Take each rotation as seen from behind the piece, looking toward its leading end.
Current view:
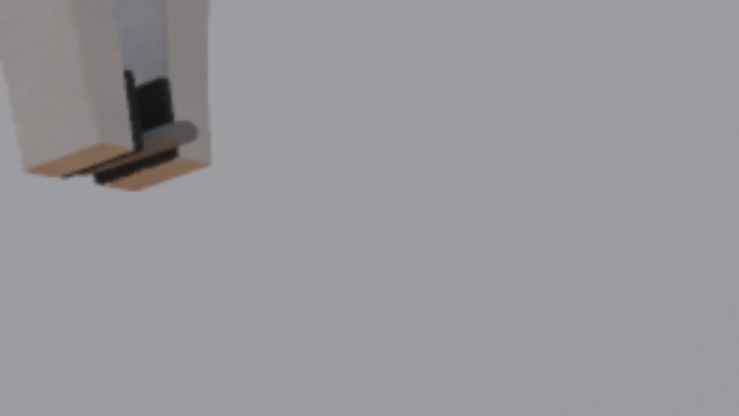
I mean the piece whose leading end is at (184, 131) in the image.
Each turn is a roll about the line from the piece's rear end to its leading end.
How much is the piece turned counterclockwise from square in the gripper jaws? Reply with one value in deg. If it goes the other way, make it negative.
-12.3
